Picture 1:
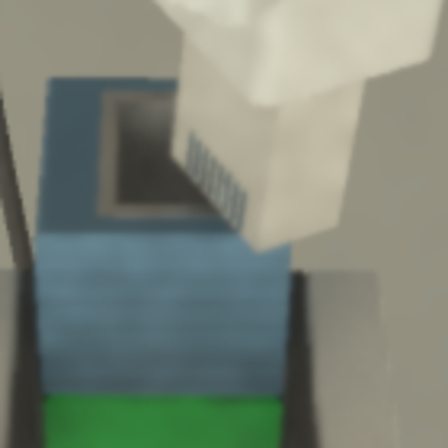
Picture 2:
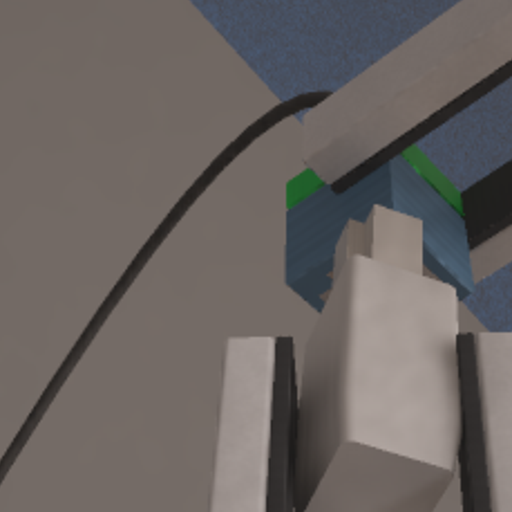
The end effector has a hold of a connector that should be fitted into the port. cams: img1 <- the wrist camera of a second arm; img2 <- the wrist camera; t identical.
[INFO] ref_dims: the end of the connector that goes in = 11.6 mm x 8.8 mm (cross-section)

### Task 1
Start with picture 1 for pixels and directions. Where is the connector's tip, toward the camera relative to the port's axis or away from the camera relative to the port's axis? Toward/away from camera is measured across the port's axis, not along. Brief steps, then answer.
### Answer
Picture 1: tip at (252, 192), port at (163, 151)
Picture 2: tip at (381, 245), port at (380, 289)
Let g be the gap along the axis, d the offset away from picture 1's camera, and s the offset to the right in picture 1
s ≈ 6.5 mm
In picture 1 it looks -2.8 mm out along the axis: 0.77 g + 0.64 d - 0.02 s = -2.8
In picture 2 it looks 0.5 mm across the axis (right is positive): -0.83 d - 0.55 s = 0.5
Solving: g = 0.6 mm, d = -4.9 mm
So: Toward
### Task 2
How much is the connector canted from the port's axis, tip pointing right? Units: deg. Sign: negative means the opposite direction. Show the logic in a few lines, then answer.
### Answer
Tip at (252, 192)
10 mm back along its center line: (269, 79)
If it were straight, that would be at (257, 80)
The difference has a component of 11.8 px right
At about 14.88 px/mm, that's 11.8 / 14.88 = 0.8 mm
Its back end leans asin(0.8 / 10) = 5° that way, so its tip points left
So: -5
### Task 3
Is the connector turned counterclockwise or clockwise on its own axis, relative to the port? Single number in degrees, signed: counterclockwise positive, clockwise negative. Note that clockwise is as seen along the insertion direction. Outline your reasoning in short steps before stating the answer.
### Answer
Across its tip, its midline runs from (199, 209) to (304, 175)
Matched to the port, that would run from (190, 188) to (314, 196)
So it's rolled about 30° counterclockwise
So: +30
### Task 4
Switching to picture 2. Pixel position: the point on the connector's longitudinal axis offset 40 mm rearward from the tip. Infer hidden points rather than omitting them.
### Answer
(374, 469)
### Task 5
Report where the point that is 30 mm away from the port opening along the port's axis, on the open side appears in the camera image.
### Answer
(392, 458)
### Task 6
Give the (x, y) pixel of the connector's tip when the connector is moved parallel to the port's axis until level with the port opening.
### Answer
(381, 242)
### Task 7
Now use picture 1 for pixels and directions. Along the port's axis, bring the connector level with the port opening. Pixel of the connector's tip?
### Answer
(252, 198)
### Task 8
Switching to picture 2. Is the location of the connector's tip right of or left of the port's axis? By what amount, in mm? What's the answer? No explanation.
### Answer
Right, 0.5 mm
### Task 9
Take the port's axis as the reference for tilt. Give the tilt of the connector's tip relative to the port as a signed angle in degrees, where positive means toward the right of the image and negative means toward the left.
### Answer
+3°
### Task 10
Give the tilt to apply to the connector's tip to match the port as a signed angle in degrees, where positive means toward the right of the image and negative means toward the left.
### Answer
-3°
